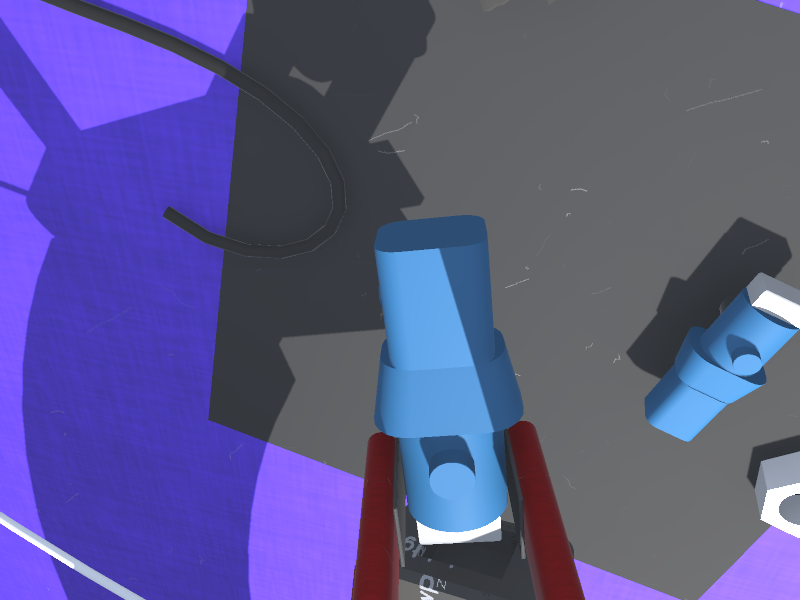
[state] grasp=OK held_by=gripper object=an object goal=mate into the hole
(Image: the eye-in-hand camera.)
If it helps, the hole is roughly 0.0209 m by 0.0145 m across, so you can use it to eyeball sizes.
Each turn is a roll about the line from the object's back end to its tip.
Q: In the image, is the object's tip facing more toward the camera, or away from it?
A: away
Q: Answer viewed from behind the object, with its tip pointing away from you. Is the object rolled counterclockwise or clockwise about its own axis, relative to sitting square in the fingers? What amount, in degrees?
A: clockwise, 2°
